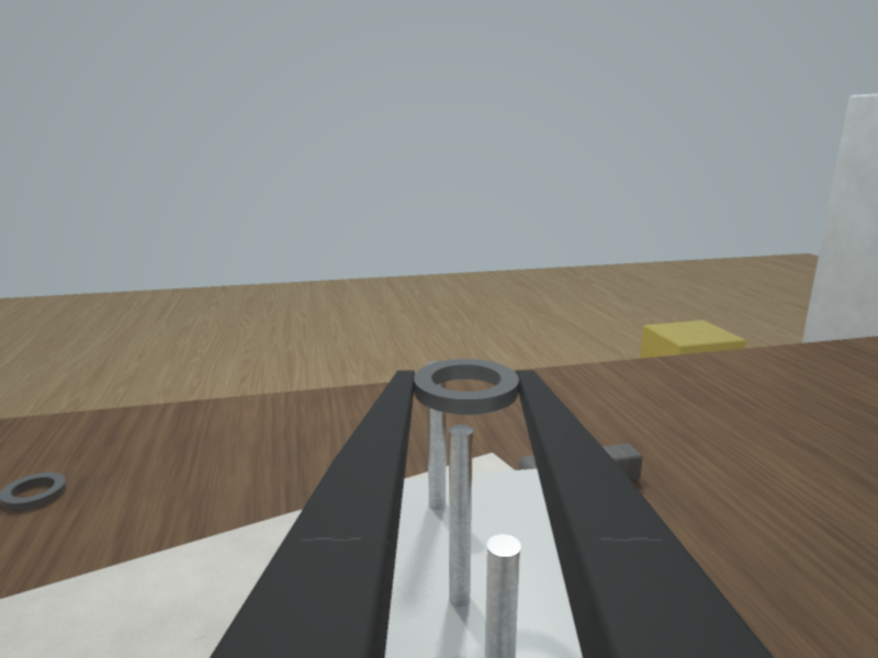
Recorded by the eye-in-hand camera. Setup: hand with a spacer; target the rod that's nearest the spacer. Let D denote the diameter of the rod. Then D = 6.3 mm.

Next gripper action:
It's lined up and straight, so guide it straight on.
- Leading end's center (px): (466, 392)
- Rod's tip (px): (460, 430)
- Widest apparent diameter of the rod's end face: 24 px
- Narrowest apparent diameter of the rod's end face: 11 px
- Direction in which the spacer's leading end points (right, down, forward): [0.00, 0.95, 0.31]
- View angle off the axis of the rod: 62.4°
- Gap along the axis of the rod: 8.8 mm
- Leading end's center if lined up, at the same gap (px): (461, 399)
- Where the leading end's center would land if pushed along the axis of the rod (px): (465, 423)
